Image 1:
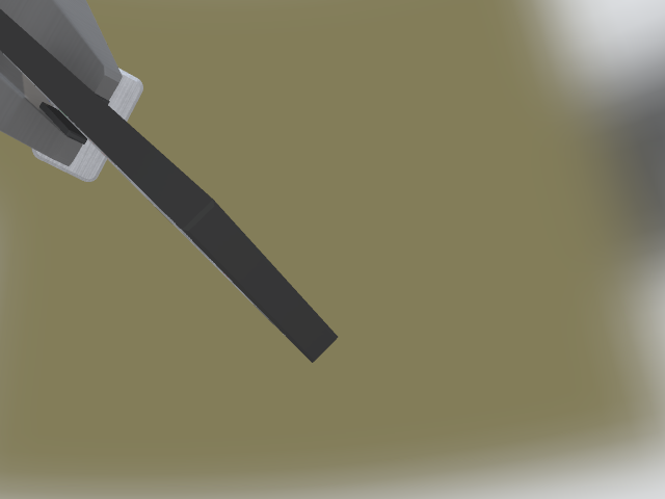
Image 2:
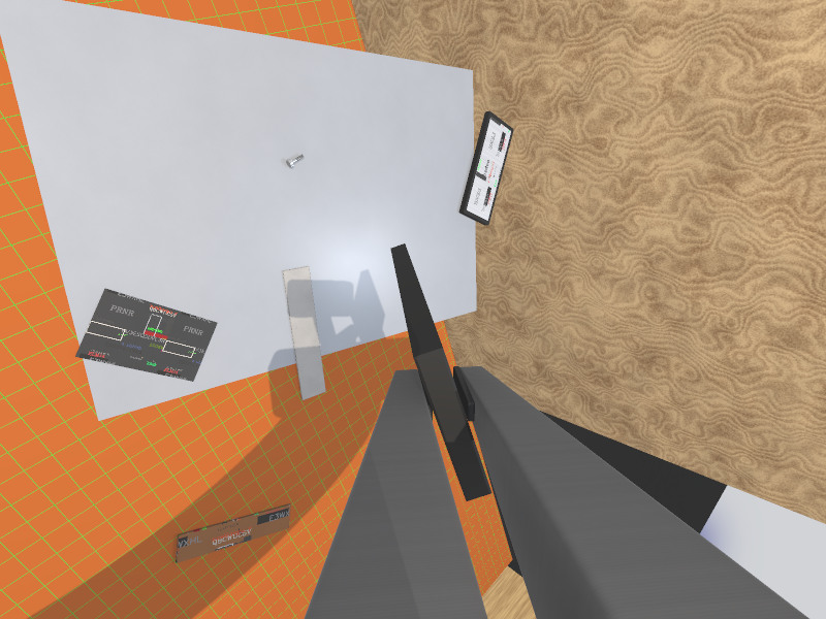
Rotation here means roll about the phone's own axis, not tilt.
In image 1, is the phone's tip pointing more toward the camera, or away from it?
toward

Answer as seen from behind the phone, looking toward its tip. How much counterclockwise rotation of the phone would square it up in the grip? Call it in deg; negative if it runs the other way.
-17.5

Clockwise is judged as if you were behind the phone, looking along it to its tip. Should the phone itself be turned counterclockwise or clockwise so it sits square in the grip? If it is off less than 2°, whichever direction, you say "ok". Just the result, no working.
clockwise

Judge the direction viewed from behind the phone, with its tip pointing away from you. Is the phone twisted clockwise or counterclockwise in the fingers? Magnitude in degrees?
17.5° counterclockwise

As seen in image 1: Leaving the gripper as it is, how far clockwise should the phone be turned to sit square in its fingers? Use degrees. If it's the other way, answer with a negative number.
-17.5
